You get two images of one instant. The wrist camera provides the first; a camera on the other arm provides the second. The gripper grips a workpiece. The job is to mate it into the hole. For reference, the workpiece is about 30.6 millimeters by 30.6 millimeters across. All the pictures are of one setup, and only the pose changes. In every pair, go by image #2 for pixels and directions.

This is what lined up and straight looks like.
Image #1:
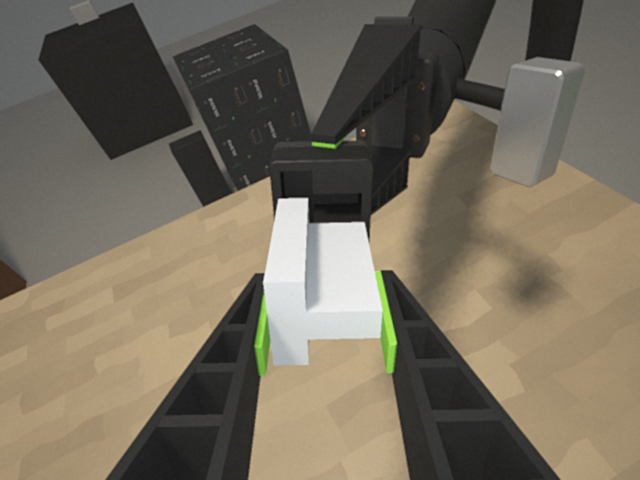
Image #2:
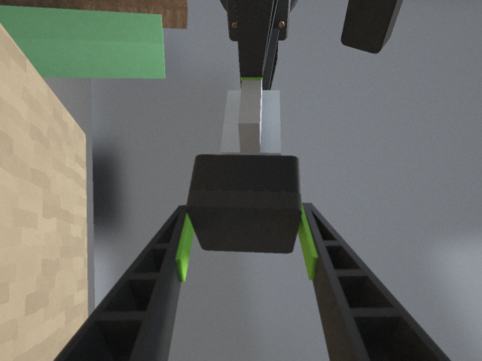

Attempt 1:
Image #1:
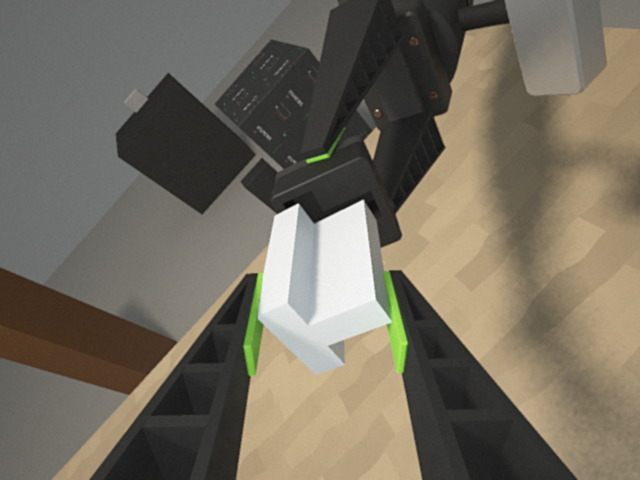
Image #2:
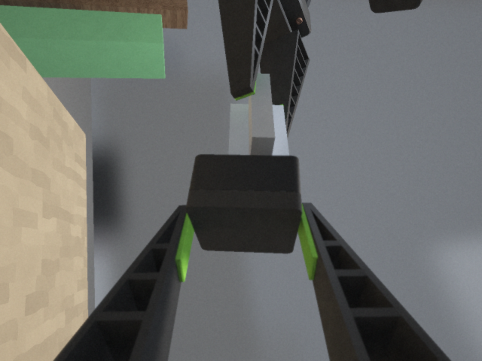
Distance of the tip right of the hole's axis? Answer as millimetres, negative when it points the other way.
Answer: 5.3
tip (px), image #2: [260, 160]
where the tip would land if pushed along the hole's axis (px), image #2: [259, 184]
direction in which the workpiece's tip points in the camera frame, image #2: [-0.01, 0.79, -0.61]

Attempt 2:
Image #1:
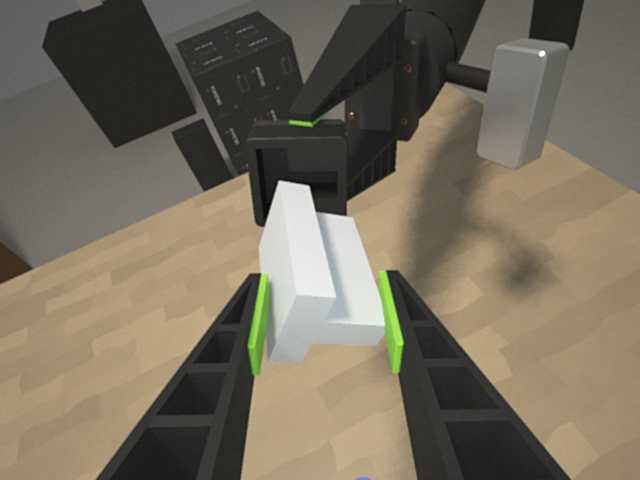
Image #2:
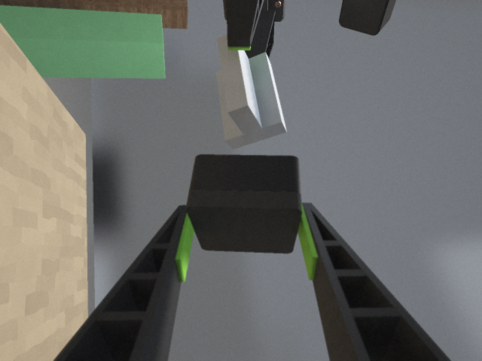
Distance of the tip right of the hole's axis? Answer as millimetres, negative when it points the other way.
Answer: -0.9
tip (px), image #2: [249, 126]
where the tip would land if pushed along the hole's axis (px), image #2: [246, 176]
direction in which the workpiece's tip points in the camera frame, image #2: [0.13, 0.90, -0.43]

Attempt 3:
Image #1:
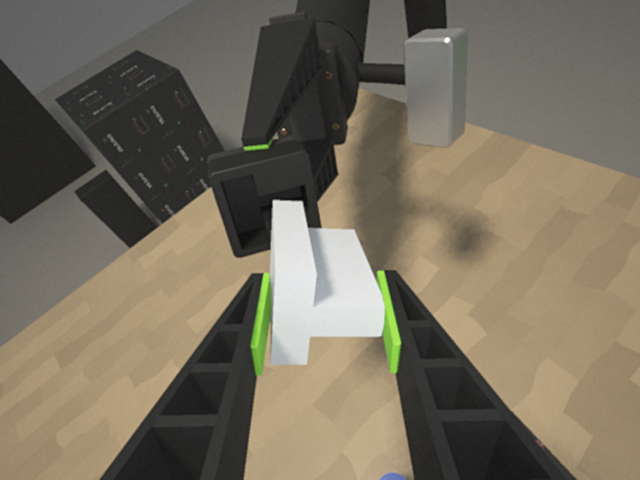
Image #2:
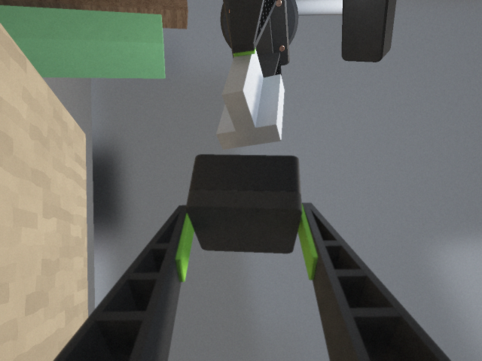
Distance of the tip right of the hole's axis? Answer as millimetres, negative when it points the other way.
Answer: -4.5
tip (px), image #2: [242, 121]
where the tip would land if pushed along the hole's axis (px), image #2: [238, 169]
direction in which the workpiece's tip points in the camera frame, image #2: [-0.13, 0.73, -0.67]

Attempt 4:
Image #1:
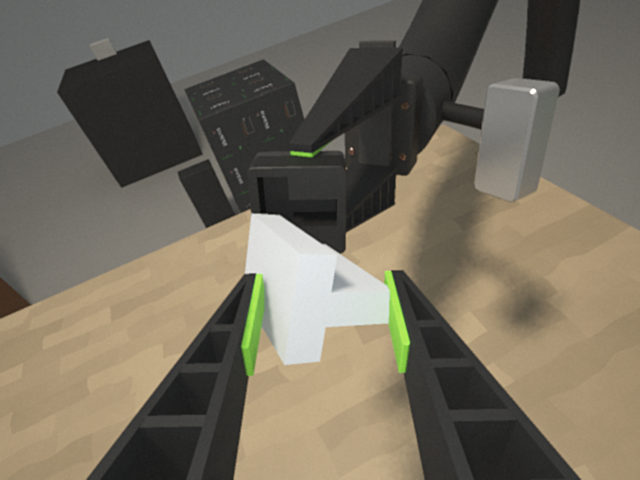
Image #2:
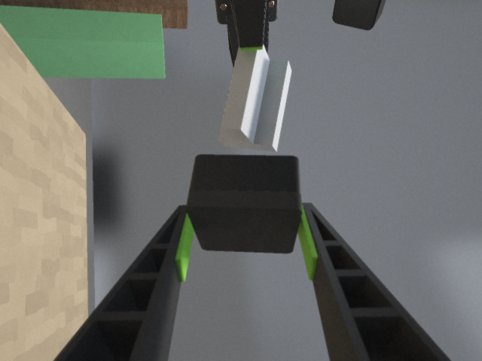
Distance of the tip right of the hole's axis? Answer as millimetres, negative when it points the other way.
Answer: -4.6
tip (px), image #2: [241, 139]
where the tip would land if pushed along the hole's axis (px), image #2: [237, 186]
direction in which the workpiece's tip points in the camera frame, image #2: [-0.19, 0.97, -0.15]
